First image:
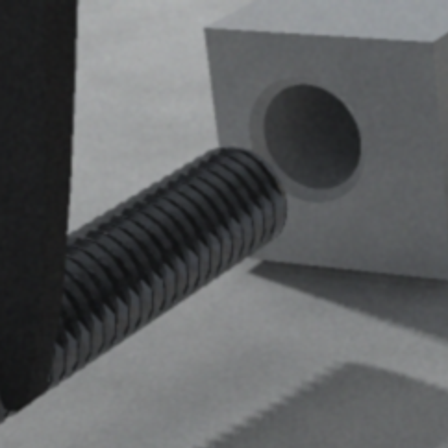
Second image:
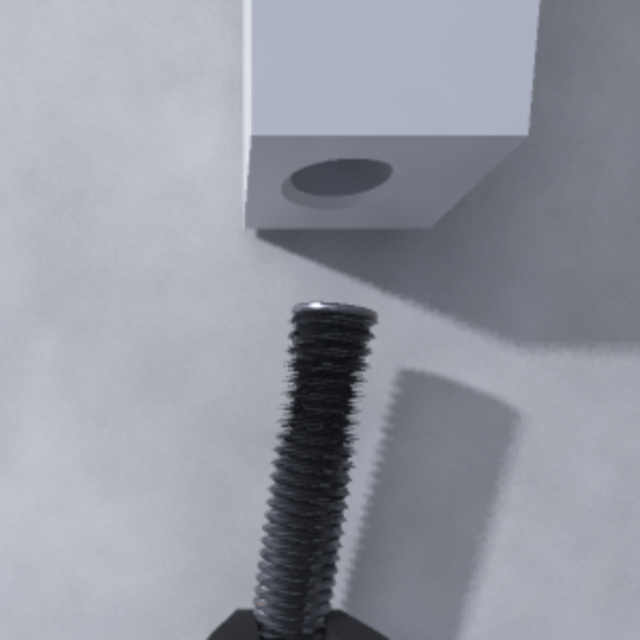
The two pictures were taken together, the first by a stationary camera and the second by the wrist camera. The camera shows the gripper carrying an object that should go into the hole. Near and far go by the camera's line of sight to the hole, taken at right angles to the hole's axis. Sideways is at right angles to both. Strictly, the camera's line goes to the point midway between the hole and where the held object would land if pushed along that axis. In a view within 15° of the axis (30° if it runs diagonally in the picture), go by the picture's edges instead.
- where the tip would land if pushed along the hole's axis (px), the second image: (338, 190)
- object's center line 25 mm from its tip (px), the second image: (318, 423)
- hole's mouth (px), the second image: (340, 186)
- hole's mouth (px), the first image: (307, 140)
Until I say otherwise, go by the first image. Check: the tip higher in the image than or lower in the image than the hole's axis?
lower
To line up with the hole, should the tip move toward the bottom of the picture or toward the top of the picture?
up
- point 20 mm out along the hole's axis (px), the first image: (255, 175)
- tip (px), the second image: (334, 310)
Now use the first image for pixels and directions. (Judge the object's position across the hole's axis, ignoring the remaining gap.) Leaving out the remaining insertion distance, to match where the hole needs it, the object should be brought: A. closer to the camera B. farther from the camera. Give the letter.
A
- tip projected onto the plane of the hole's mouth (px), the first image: (308, 150)
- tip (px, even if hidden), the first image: (244, 193)
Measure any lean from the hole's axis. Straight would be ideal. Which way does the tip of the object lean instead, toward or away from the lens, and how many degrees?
Toward the lens, 7°
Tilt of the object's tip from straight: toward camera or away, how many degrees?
Toward, 7°
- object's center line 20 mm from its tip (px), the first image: (178, 235)
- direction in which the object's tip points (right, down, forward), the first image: [0.48, -0.46, 0.75]
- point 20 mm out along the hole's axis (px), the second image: (337, 286)
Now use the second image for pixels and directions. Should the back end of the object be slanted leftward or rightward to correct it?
It should be slanted rightward.
